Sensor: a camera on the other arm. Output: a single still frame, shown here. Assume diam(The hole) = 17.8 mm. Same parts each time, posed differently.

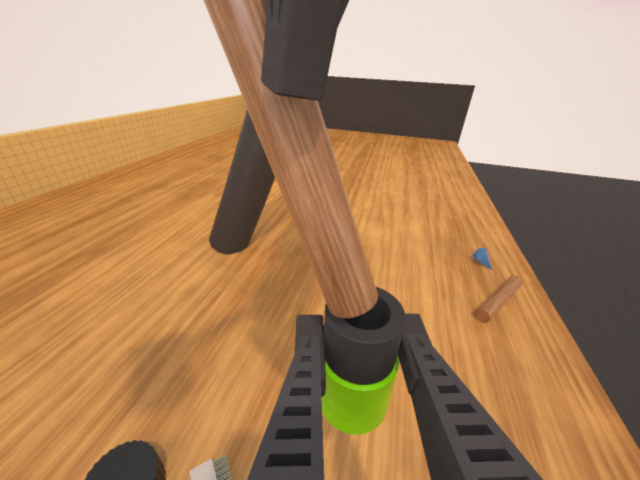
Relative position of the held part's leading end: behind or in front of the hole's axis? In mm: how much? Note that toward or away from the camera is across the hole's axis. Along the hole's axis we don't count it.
In front, 2.2 mm

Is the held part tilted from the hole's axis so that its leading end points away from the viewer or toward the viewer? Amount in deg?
Toward, 3.7 deg

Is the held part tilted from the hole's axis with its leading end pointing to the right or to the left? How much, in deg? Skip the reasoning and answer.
Right, 21.0 deg

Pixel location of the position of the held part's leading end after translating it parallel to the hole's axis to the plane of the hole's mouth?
(351, 312)

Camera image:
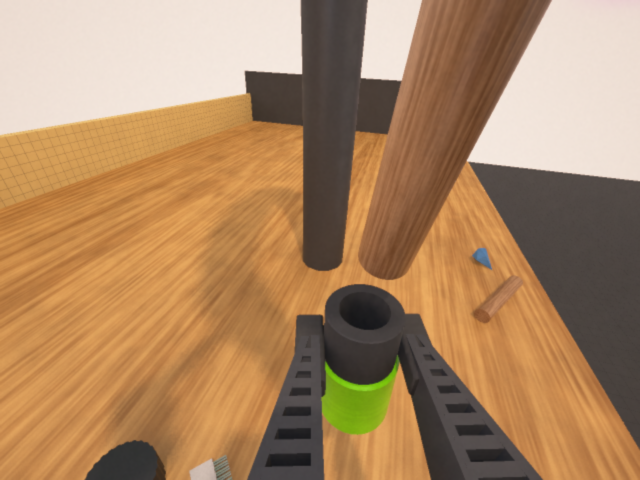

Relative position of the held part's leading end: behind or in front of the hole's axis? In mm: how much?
Behind, 4.9 mm

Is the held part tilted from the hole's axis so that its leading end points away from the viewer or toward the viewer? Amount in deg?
Away, 18.4 deg

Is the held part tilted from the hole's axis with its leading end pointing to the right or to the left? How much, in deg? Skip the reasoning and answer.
Left, 6.6 deg

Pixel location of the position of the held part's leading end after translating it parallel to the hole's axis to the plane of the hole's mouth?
(376, 301)

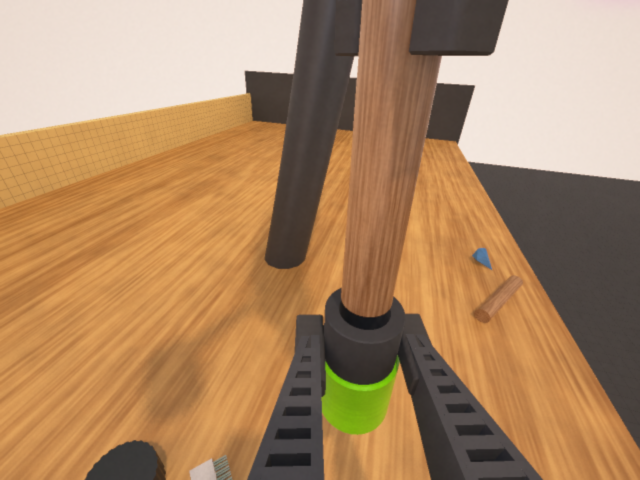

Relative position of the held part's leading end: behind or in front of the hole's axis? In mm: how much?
0.0 mm

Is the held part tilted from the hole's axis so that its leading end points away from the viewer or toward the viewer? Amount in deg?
0.0 deg

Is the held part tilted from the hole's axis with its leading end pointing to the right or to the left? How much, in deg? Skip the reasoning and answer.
0.0 deg

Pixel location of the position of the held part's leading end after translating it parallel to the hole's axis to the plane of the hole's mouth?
(364, 309)

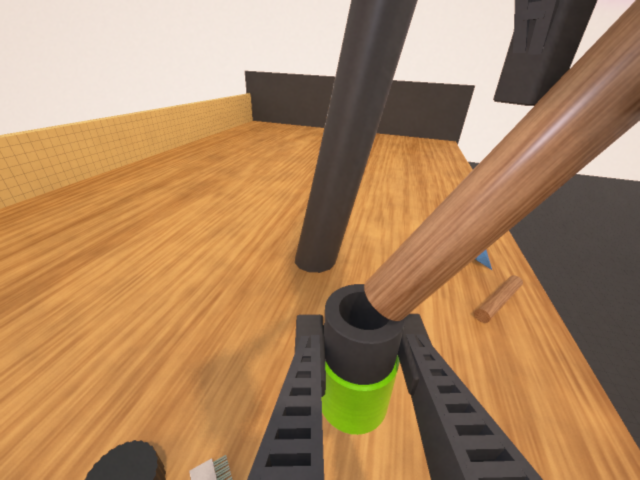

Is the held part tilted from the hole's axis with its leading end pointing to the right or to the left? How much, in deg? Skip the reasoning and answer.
Left, 29.8 deg

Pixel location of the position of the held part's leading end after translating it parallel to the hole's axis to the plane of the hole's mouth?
(382, 309)

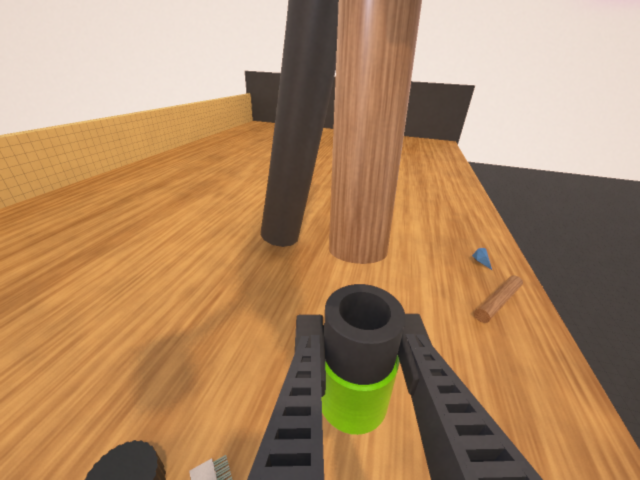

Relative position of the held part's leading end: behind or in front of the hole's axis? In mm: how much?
In front, 3.3 mm

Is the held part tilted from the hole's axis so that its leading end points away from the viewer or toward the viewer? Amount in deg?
Toward, 7.5 deg

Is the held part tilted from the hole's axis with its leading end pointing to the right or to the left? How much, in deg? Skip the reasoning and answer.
Right, 1.0 deg

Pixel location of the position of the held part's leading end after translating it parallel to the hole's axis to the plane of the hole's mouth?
(351, 314)

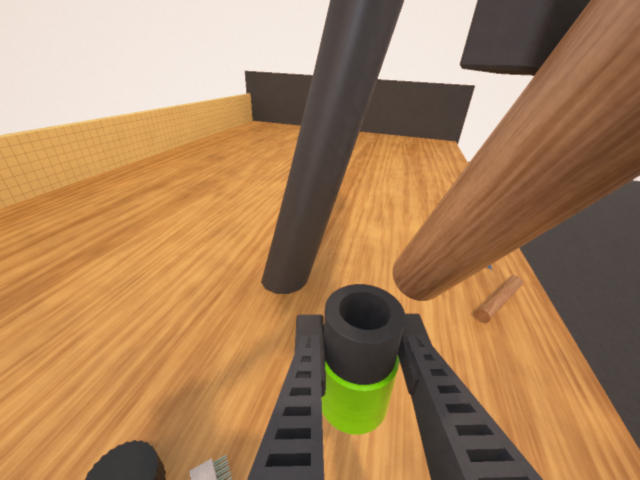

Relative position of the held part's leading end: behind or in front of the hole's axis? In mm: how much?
Behind, 6.2 mm

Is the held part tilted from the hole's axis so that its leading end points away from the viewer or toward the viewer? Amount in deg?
Away, 31.9 deg

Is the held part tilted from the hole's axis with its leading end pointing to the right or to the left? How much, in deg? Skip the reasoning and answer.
Left, 10.9 deg

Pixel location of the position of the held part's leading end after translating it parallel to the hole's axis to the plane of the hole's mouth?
(410, 307)

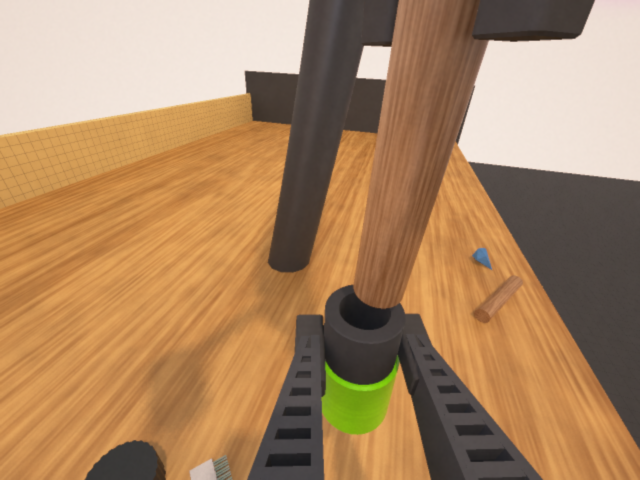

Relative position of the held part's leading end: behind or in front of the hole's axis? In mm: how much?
Behind, 3.2 mm

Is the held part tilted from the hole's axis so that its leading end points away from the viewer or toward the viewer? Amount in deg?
Away, 6.5 deg

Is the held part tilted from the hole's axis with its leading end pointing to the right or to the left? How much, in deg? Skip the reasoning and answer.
Left, 2.9 deg

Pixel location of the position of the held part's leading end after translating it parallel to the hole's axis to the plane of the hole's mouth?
(375, 304)
